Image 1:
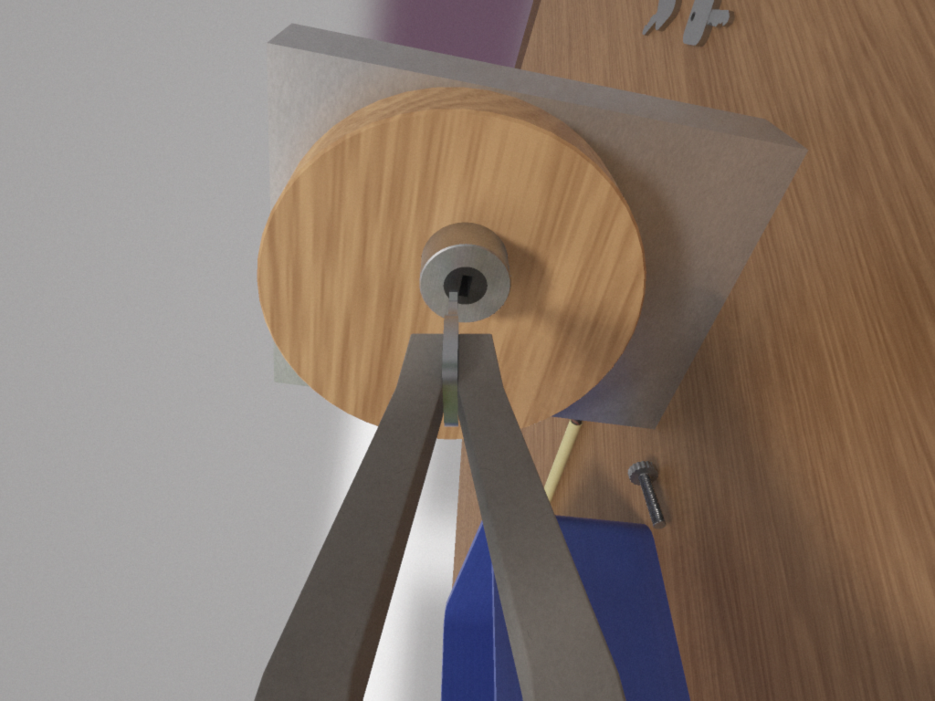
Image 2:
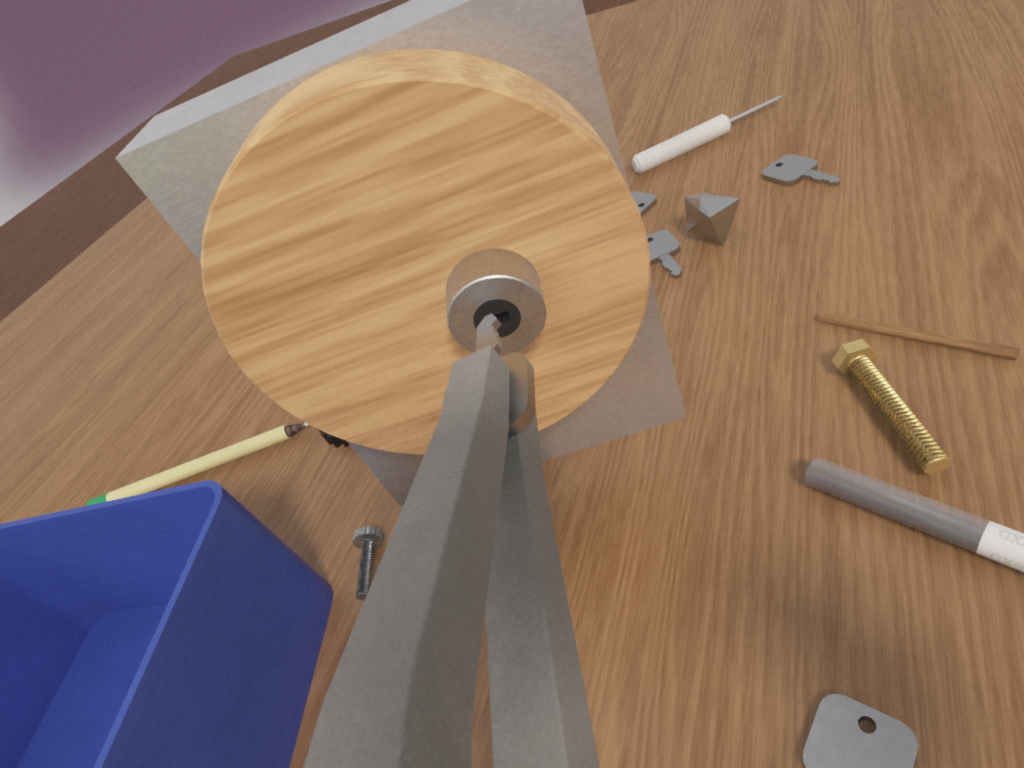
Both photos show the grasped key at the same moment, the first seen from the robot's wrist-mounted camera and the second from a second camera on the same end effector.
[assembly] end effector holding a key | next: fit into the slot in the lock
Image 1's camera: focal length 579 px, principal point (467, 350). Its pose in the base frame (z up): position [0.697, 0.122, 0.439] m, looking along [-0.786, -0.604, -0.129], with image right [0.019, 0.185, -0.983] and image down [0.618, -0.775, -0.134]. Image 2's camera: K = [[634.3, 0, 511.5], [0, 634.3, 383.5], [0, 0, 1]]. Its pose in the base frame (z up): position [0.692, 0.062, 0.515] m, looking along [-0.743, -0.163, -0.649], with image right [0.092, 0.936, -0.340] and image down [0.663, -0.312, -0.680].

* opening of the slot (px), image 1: (465, 286)
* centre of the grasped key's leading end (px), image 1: (453, 292)
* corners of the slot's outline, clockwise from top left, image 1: (462, 274), (472, 276), (468, 296), (458, 295)
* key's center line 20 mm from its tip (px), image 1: (452, 341)
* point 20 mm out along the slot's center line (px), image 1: (466, 327)
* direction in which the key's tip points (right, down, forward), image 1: [0.00, -0.69, 0.72]
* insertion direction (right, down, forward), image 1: [-0.02, -0.62, 0.79]
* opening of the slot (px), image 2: (497, 319)
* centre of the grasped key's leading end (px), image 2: (490, 317)
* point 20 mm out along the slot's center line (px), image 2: (503, 369)
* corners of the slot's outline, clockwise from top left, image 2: (482, 319), (507, 310), (511, 318), (486, 327)
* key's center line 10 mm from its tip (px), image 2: (489, 343)
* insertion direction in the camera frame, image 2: [-0.09, -0.66, 0.74]
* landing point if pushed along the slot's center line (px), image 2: (489, 310)
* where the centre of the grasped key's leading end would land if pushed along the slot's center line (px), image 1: (453, 286)
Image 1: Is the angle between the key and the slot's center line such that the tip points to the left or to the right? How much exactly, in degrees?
1° right
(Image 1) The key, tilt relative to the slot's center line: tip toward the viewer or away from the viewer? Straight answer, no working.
toward
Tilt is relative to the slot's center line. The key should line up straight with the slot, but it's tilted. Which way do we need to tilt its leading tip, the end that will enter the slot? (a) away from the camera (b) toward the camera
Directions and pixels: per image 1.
a
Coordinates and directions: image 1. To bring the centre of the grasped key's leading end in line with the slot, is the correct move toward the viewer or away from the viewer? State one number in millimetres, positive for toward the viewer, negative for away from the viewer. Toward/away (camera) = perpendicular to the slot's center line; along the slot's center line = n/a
0
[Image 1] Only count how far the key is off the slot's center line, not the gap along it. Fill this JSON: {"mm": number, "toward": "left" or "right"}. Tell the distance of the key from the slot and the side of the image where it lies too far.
{"mm": 3, "toward": "left"}
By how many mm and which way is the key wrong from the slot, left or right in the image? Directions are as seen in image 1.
3 mm left
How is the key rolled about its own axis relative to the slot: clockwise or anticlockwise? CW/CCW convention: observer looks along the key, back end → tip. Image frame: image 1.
anticlockwise
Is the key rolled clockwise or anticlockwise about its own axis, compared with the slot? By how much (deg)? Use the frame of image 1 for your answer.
11° anticlockwise
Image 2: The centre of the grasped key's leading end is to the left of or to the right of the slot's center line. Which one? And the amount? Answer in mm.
2 mm left
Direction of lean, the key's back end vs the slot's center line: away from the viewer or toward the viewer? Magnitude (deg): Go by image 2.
1° away
